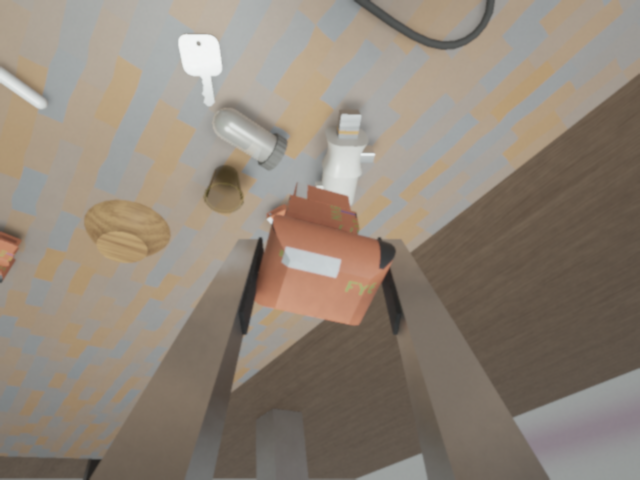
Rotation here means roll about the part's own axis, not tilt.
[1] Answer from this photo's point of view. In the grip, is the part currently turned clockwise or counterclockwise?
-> Clockwise
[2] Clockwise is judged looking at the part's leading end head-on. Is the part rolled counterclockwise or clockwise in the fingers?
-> Counterclockwise
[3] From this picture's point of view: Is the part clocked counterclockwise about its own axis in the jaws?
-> No
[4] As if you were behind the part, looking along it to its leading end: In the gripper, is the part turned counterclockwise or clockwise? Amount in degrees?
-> Clockwise, 17 degrees
